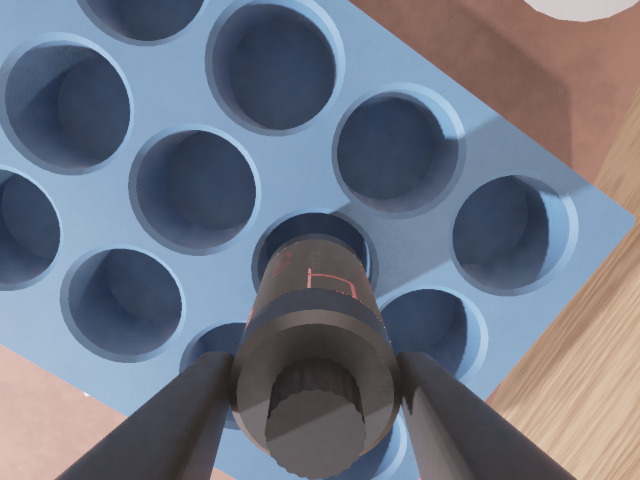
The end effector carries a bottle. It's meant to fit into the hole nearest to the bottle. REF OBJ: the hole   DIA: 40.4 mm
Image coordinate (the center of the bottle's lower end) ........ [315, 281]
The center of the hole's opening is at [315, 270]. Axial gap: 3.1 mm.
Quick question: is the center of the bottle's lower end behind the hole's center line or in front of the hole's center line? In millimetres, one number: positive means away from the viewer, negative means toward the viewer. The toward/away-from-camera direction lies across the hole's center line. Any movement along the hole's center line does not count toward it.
+3
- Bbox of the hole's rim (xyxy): [257, 213, 373, 325]
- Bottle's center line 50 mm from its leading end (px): [315, 344]
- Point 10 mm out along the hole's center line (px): [315, 279]
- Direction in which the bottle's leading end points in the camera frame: [0.00, -0.22, 0.97]
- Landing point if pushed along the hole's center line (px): [315, 278]
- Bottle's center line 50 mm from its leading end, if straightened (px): [315, 345]
